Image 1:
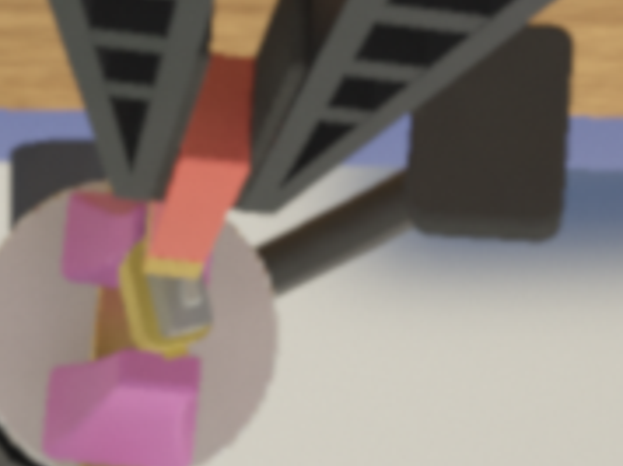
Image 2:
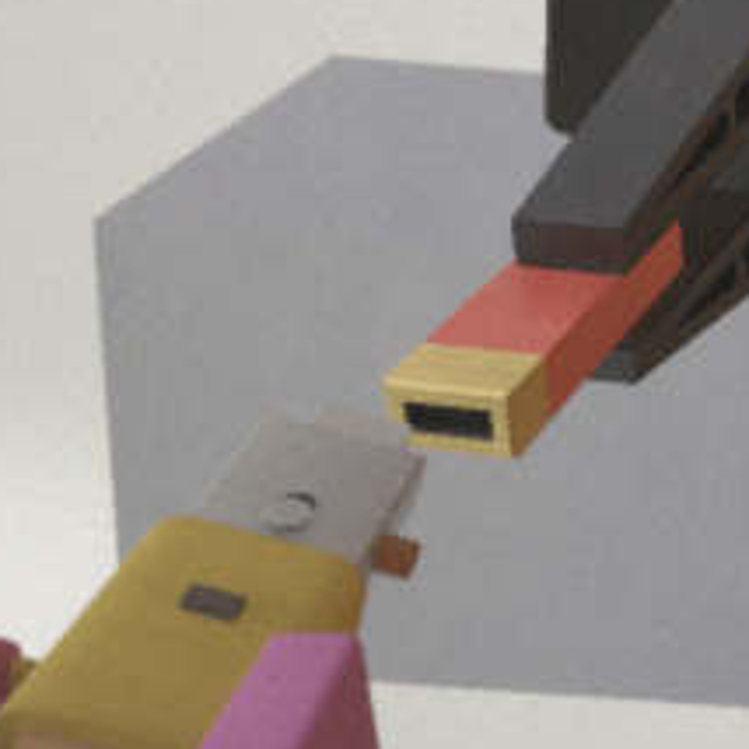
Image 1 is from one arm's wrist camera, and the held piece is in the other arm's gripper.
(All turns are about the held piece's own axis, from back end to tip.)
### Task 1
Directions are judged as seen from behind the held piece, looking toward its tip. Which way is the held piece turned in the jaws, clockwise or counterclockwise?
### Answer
clockwise

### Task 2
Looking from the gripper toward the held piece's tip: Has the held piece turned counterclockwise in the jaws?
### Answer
no

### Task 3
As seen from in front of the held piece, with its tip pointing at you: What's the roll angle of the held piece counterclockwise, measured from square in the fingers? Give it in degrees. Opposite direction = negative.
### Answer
18.8
